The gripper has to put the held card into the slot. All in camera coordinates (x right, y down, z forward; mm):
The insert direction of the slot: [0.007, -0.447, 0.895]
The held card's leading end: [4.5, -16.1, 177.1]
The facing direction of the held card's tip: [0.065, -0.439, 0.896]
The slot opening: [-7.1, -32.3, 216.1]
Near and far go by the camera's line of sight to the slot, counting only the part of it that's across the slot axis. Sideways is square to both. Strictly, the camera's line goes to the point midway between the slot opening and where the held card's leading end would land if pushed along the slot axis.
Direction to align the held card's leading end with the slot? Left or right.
left

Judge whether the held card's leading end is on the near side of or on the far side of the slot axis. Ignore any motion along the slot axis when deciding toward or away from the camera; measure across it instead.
near side

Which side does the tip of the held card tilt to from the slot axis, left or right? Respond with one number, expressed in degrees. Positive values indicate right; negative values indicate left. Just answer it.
3

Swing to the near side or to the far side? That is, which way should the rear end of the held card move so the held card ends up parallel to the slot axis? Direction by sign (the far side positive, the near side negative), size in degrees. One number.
0
